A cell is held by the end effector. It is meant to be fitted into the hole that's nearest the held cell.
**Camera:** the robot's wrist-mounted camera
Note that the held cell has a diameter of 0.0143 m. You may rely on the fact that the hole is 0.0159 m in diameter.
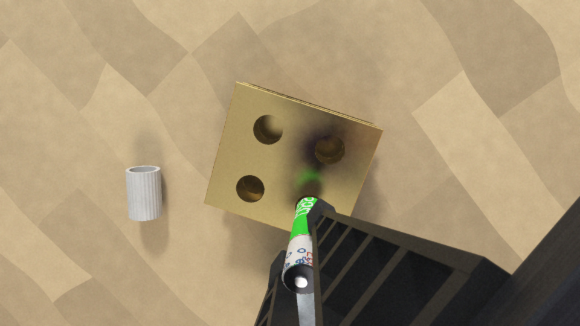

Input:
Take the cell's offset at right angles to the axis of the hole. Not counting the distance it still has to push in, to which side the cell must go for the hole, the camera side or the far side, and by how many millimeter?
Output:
To the far side, 5 mm.
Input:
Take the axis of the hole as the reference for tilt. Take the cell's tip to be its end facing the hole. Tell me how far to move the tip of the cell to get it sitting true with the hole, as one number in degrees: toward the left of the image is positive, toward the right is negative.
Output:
2°
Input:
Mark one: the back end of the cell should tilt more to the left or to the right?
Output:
right
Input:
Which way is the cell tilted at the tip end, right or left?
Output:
Right
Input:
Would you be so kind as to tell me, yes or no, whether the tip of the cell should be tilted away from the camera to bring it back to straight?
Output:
Yes
